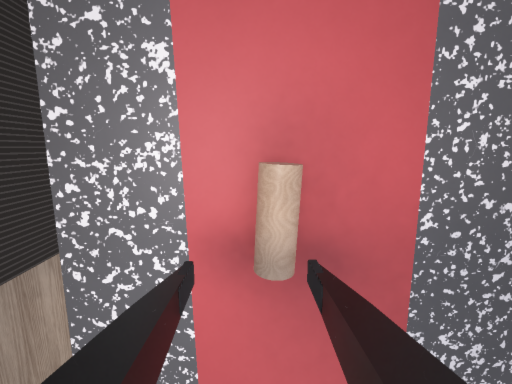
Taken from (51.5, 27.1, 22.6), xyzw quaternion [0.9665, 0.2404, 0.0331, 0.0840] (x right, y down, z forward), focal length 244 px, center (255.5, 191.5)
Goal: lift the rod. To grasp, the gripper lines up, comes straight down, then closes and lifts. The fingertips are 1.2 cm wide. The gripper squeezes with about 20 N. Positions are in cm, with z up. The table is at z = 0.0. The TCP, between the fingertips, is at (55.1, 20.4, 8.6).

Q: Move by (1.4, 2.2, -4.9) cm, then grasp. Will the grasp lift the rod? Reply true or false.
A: false

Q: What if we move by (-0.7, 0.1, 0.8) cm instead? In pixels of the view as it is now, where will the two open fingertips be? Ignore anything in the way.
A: (180, 272) and (300, 271)

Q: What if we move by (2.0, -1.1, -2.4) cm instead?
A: (219, 279) and (315, 278)

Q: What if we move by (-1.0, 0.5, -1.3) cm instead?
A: (188, 250) and (293, 249)

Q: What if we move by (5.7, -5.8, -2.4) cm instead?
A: (235, 350) and (325, 348)

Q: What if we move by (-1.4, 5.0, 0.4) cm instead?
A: (208, 192) and (330, 192)

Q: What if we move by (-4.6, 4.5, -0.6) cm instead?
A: (159, 172) and (277, 172)

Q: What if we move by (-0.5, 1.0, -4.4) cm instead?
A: (206, 231) and (295, 230)

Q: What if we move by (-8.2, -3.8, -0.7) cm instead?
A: (52, 261) and (163, 260)
